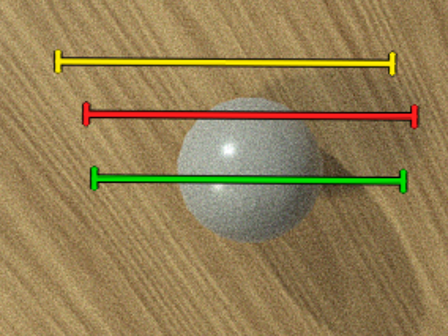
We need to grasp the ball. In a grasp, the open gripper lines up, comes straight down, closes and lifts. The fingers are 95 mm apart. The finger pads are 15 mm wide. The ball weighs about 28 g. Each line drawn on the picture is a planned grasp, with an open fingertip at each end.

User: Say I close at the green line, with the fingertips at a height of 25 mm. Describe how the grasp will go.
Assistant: It's held firmly, and lifts cleanly.
